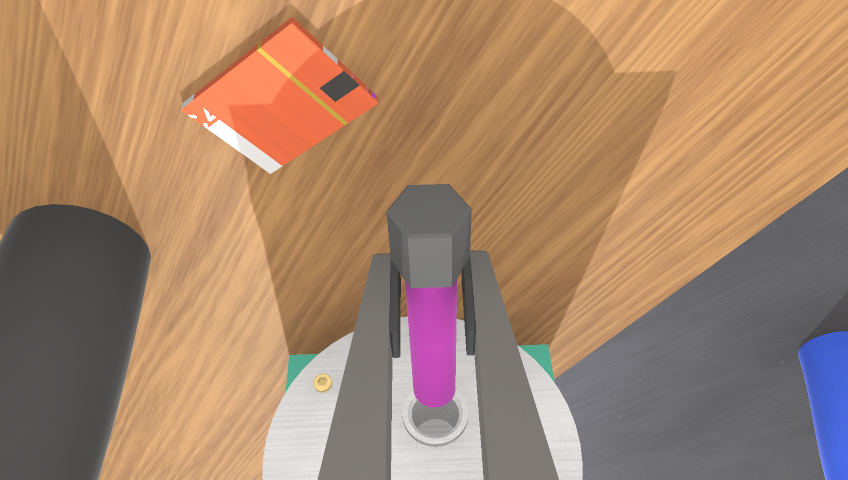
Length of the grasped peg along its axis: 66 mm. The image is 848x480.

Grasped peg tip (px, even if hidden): (434, 389)
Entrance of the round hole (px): (435, 412)
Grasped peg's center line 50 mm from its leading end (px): (430, 265)
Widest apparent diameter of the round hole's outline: 47 px
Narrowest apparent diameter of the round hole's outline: 44 px
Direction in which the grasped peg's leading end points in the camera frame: [0.03, 0.66, 0.75]
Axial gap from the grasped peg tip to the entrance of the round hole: 10.8 mm
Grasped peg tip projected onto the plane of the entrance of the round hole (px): (434, 407)
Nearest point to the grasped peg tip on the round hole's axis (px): (435, 393)
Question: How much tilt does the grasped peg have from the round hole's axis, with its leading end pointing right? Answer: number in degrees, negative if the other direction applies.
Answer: 0.5
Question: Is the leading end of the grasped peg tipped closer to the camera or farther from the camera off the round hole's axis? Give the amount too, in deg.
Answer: Closer, 2.6°
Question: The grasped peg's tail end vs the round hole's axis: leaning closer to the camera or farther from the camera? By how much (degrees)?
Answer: Farther, 2.6°
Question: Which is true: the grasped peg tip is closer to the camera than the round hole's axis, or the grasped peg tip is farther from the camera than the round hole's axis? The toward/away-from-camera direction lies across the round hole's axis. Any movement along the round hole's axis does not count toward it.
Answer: Farther
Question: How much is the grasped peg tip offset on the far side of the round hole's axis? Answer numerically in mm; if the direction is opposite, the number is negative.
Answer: 1.3
